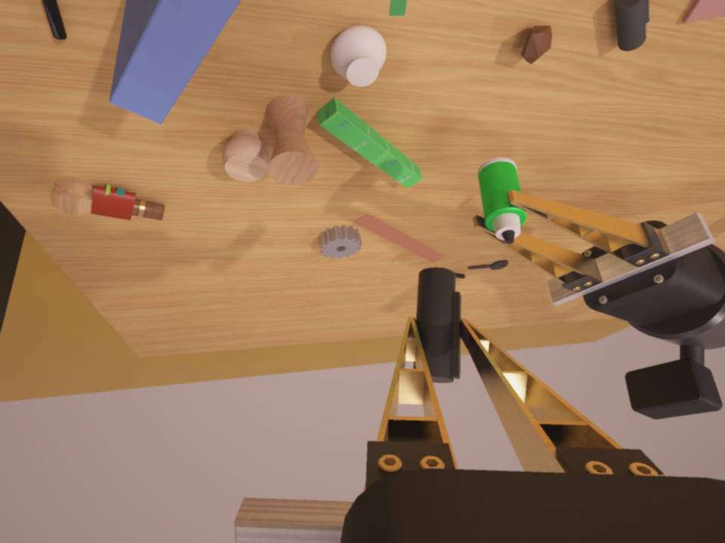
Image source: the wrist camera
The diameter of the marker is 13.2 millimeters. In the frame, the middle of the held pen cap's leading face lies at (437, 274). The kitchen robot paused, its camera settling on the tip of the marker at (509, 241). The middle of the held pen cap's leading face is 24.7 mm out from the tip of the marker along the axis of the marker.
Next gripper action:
Tilt the held pen cap's back end 6° right and 6° closer to the camera, pivoting on its leading end. Move the held pen cap 35.0 mm right and 19.5 mm farther from the camera. Then push it straight on.
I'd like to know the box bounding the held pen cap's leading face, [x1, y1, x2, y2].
[418, 266, 455, 281]
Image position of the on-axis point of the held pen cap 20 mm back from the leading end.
(435, 316)
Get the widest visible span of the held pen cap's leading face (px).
37
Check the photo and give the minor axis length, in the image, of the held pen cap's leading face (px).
14
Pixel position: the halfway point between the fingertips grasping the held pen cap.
(436, 324)
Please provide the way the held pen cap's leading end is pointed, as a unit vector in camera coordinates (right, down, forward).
[0.11, -0.91, 0.39]
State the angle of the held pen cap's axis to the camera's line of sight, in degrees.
67
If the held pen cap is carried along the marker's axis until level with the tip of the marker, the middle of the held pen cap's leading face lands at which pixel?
(433, 230)
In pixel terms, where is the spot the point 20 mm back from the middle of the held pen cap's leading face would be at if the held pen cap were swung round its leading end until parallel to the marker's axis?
(439, 314)
